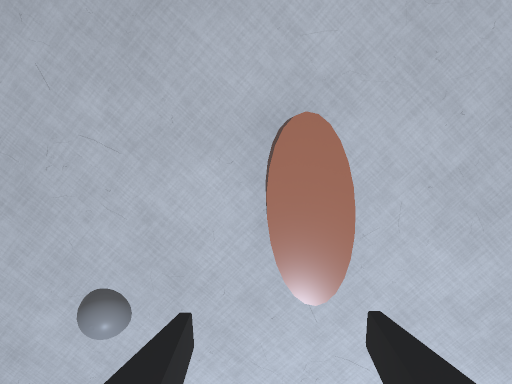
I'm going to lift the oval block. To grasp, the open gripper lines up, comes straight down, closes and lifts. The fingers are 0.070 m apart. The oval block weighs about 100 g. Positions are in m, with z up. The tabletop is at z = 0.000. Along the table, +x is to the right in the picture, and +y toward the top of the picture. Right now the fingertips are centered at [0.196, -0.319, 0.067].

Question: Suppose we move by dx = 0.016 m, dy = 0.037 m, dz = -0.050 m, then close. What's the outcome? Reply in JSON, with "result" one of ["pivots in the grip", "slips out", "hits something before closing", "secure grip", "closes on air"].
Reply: {"result": "secure grip"}

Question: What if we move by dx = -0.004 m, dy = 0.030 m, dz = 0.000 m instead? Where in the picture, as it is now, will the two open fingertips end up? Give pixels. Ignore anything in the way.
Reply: [178, 259] and [361, 257]

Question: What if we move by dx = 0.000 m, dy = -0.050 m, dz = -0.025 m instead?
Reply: [208, 381] and [342, 380]

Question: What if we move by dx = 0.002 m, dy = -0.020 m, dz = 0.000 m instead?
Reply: [199, 370] and [367, 369]

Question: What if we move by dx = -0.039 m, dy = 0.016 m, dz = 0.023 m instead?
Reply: [51, 329] and [270, 328]
